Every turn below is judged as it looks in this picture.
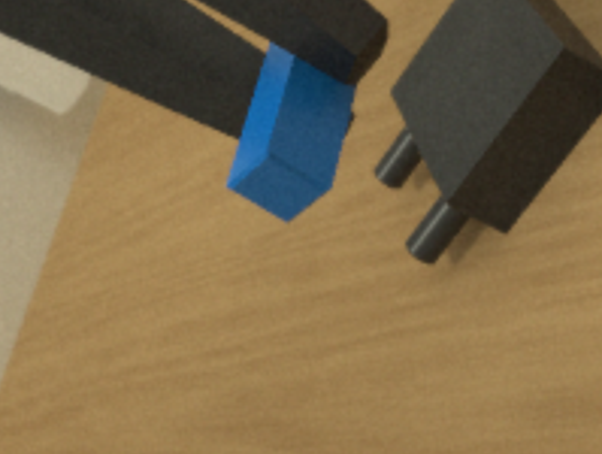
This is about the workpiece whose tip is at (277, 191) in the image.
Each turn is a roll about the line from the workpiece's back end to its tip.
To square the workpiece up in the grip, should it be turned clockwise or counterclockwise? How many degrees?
20.1° counterclockwise
